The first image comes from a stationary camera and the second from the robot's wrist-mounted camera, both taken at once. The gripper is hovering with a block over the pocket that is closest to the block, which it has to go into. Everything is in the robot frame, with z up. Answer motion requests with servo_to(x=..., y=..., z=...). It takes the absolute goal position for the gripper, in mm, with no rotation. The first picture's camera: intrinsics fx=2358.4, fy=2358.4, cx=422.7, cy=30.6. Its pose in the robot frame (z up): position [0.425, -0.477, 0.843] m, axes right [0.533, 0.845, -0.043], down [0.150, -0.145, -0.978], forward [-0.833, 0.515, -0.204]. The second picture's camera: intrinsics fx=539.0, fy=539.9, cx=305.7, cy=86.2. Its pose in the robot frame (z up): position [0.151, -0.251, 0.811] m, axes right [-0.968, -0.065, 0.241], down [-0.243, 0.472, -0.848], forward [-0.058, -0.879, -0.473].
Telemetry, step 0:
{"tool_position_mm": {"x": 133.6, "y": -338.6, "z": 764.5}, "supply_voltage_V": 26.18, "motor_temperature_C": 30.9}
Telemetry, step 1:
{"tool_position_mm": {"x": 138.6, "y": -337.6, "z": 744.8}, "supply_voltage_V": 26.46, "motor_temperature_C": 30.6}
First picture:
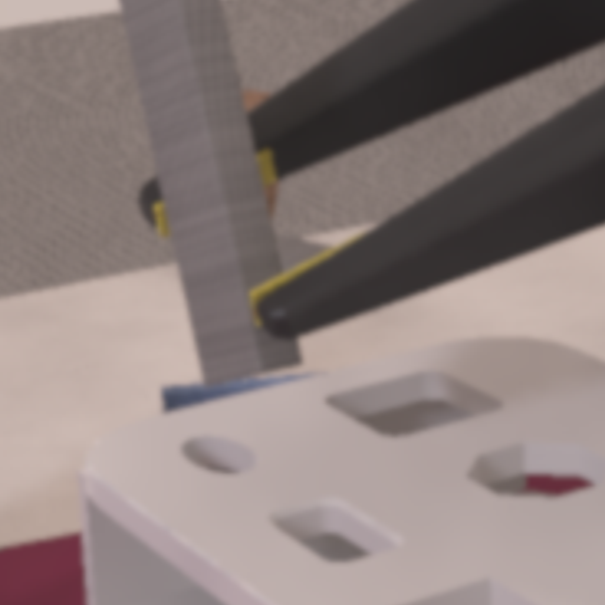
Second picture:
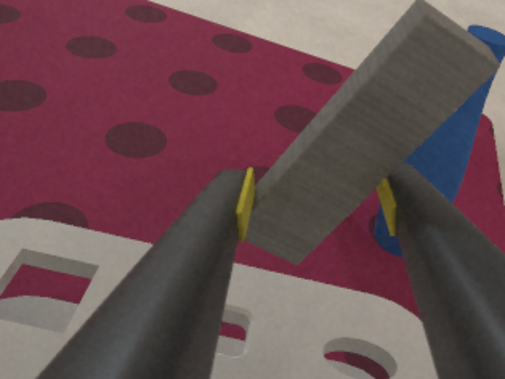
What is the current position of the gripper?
{"x": 138.6, "y": -337.6, "z": 744.8}
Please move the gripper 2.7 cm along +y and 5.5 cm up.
servo_to(x=138.6, y=-310.6, z=799.8)
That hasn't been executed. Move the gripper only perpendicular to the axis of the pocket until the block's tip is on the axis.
servo_to(x=146.9, y=-330.7, z=744.8)
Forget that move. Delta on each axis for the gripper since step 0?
{"x": 5.0, "y": 1.0, "z": -19.7}
